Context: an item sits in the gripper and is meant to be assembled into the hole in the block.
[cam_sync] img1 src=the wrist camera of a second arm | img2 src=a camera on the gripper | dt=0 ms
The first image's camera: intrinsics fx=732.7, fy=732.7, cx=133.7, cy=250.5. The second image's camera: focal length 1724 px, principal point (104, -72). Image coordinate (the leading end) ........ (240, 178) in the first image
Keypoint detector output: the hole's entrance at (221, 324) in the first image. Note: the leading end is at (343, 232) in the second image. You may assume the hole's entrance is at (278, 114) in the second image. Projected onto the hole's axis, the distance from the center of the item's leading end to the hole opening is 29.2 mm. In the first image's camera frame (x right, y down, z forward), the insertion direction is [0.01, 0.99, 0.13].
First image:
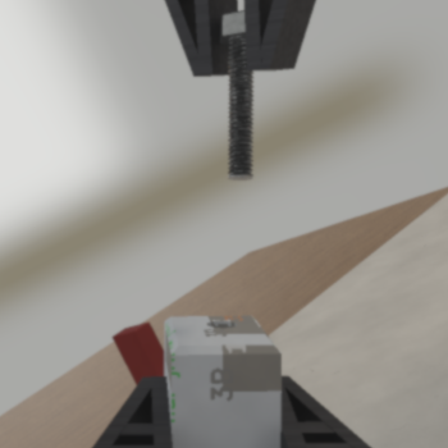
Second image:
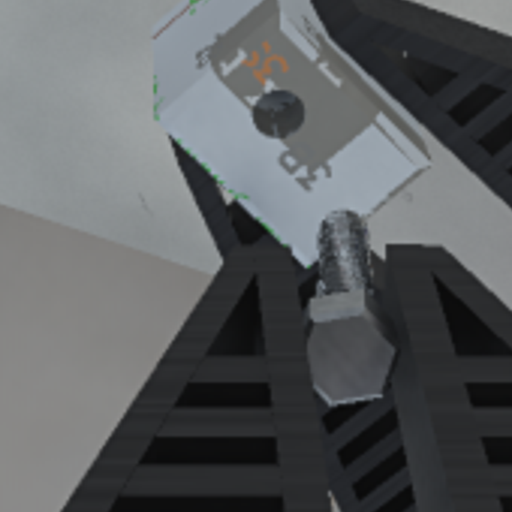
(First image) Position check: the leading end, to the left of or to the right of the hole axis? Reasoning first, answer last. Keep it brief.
Leading end at (240, 178), hole at (221, 324)
Gap along the axis ≈ 29.2 mm
Pushed straight in, it lands at (239, 327)
Its miss has a component of 17.5 px to the right
Scale that way ≈ 5.07 px/mm
Offset = 17.5 / 5.07 = 3.5 mm
Final answer: right
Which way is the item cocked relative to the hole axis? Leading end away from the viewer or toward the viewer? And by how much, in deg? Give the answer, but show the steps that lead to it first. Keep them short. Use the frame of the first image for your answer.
If it were straight, the item would be seen about 88° from end-on
It's seen about 99° from end-on
Its rear end leans 99 - 88 = 11° away from the viewer, so its leading end points toward the viewer
Final answer: toward, 11°
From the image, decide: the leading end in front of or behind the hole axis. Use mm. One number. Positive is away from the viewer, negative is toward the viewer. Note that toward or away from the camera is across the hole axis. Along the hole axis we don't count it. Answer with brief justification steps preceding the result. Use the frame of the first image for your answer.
The first image: leading end at (240, 178), hole at (221, 324)
The second image: leading end at (343, 232), hole at (278, 114)
Let g be the gap along the axis, d the offset away from the first image's camera, and s the offset to the right in the first image
s ≈ 3.5 mm
In the first image it looks 27.9 mm out along the axis: 0.97 g + 0.23 d = 27.9
In the second image it looks 12.5 mm out along the axis: 0.4 g - 0.83 d - 0.38 s = 12.5
Solving: g = 29.4 mm, d = -2.5 mm
Final answer: -2.5
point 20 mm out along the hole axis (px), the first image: (222, 225)
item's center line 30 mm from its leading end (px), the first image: (241, 25)
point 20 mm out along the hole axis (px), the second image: (293, 191)
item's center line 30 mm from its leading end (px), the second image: (347, 351)
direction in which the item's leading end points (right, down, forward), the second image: [0.13, -0.15, 0.98]
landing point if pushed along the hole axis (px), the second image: (315, 113)
